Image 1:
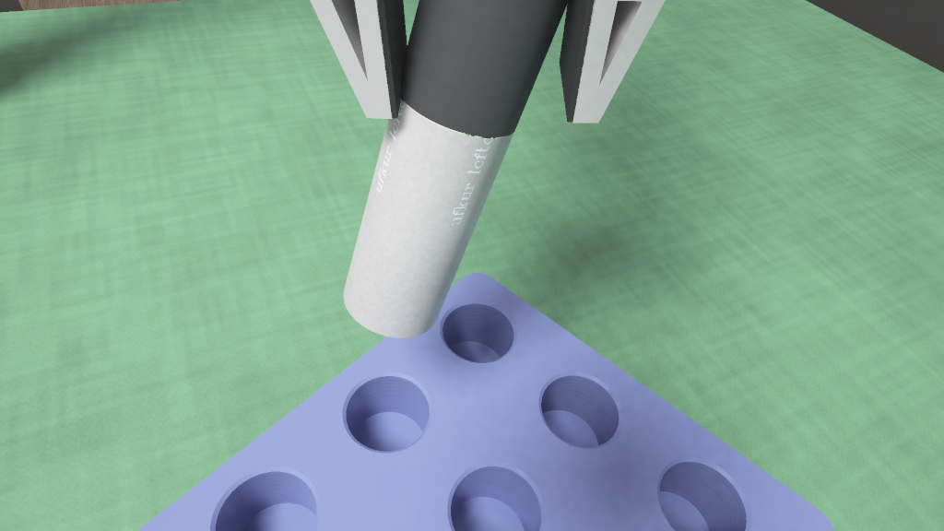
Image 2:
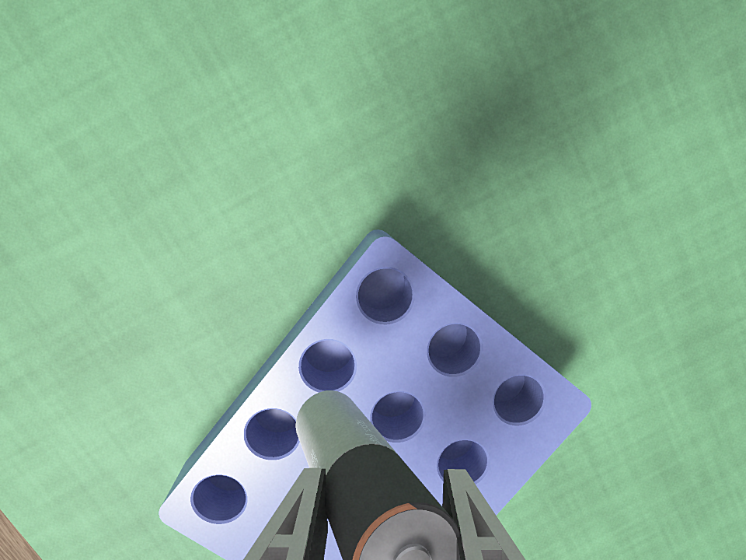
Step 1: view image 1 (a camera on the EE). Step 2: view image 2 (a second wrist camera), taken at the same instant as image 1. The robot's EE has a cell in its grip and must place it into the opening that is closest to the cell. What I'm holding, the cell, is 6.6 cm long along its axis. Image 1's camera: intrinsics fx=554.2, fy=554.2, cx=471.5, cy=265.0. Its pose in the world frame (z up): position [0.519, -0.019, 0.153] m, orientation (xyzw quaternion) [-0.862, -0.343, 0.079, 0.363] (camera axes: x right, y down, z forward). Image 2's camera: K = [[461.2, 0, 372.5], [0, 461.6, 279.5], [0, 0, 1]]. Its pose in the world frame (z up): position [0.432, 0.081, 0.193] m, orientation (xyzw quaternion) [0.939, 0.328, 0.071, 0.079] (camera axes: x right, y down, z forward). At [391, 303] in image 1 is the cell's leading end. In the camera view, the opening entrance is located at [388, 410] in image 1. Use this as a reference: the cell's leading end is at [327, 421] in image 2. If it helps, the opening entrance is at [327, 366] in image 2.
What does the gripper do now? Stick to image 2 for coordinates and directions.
Tilt the cell's tail end 12° left and 9° to the far side, pivoting on its tip. Then push it straight in.
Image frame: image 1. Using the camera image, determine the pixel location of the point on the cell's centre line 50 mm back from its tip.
[478, 44]
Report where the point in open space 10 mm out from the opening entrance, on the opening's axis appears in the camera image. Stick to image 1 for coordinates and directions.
[388, 388]
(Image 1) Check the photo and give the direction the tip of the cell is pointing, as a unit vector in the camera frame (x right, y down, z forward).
[-0.32, 0.75, 0.58]
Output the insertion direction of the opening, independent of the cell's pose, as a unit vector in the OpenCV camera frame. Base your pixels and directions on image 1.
[-0.11, 0.68, 0.72]
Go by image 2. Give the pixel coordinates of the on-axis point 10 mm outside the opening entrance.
[327, 377]
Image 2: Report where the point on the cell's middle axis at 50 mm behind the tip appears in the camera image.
[380, 512]
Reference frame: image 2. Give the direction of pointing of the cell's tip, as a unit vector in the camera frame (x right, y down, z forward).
[-0.29, -0.04, 0.96]
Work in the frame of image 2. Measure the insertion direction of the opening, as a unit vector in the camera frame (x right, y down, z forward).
[-0.08, -0.19, 0.98]
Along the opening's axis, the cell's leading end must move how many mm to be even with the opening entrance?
41.4 mm
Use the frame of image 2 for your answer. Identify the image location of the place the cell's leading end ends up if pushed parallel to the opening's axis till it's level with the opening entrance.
[329, 366]
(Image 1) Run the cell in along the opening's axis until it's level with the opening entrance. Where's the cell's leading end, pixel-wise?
[390, 410]
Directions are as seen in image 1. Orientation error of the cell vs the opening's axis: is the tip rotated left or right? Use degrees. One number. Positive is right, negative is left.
-13
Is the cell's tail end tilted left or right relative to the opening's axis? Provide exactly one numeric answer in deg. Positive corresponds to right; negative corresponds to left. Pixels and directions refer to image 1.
13
